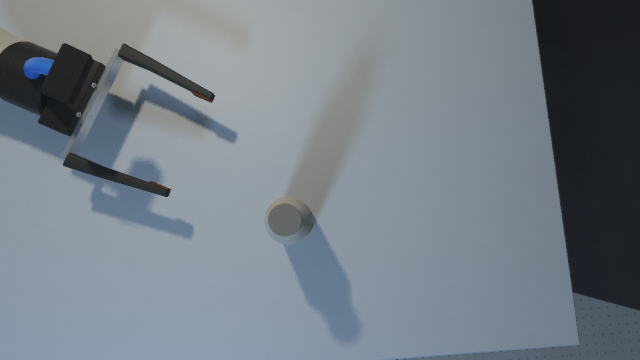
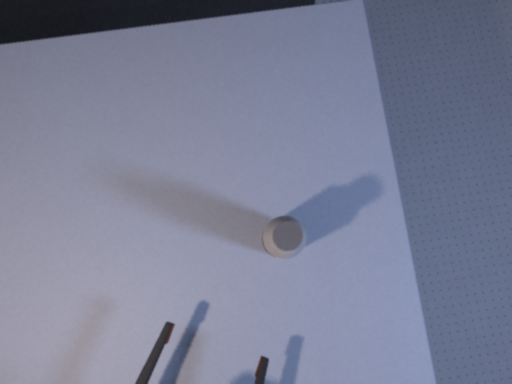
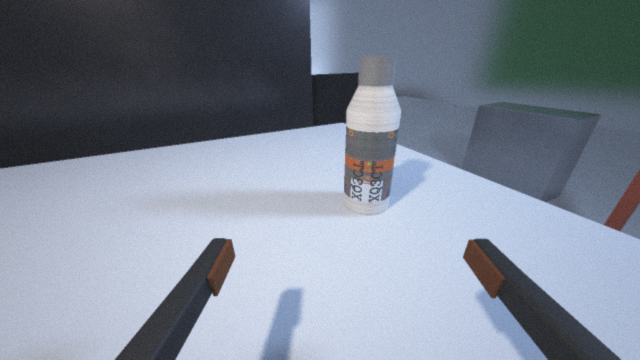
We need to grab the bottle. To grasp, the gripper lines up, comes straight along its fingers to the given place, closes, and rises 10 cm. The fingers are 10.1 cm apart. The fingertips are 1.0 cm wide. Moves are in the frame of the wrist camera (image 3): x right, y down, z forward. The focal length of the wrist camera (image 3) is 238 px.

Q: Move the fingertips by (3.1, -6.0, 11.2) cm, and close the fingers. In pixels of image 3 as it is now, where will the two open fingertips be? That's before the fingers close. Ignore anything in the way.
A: (311, 147) and (423, 146)

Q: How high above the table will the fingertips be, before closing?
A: 6.1 cm

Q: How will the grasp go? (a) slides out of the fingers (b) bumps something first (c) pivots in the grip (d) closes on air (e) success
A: e

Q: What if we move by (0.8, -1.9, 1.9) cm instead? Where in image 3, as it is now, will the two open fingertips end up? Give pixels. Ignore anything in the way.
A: (263, 201) and (458, 201)

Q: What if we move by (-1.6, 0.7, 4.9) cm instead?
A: (237, 236) and (393, 237)
